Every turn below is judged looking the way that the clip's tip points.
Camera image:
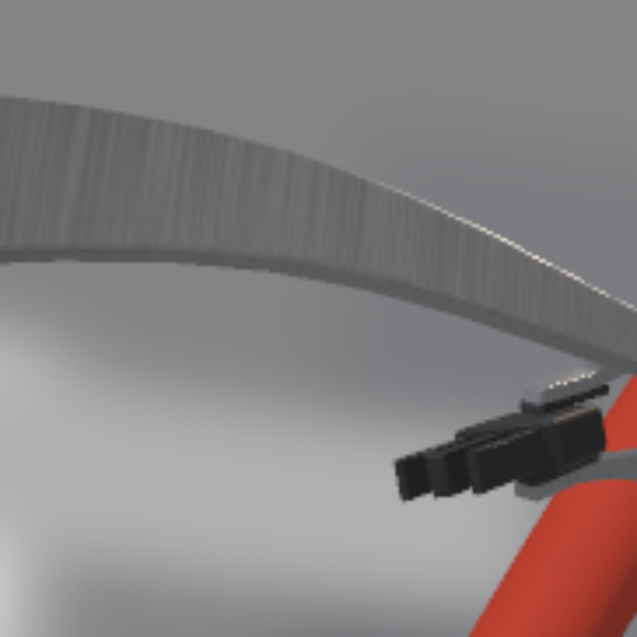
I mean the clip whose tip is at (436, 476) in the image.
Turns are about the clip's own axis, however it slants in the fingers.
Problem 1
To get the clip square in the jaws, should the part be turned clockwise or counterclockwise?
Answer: Counterclockwise

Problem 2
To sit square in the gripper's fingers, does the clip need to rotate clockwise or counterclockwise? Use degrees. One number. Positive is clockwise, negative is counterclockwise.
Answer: -18
